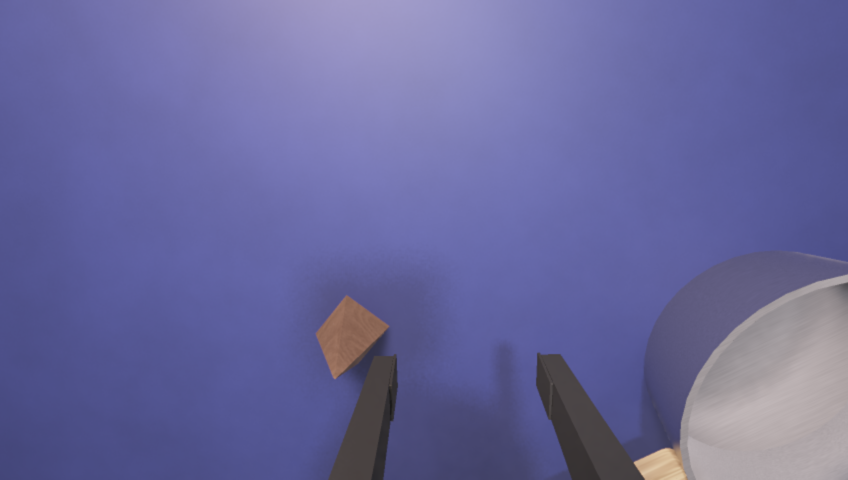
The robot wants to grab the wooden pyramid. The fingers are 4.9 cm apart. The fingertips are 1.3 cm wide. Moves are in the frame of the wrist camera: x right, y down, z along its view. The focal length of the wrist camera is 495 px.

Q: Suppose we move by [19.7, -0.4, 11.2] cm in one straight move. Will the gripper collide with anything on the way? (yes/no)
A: yes
